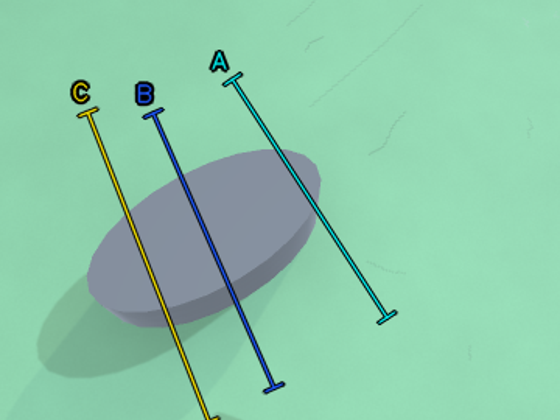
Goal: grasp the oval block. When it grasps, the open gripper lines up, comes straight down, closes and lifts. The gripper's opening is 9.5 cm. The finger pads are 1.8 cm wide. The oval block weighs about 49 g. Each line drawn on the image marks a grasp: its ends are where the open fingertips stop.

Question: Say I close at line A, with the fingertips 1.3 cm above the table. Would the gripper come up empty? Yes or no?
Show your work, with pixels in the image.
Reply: Open fingertips: (232, 79) and (386, 317)
Way in: clear.
The fingers overlap it by 1.3 cm from their tips.
Width at the pads: 2.7 cm
Once gripped, the pads press on it about 20° from head-on.
Weight: about 49 g
Center of mass: (213, 238), 3.1 cm horizontally from the middle of where it's gripped
The pads can hold that.
Answer: No
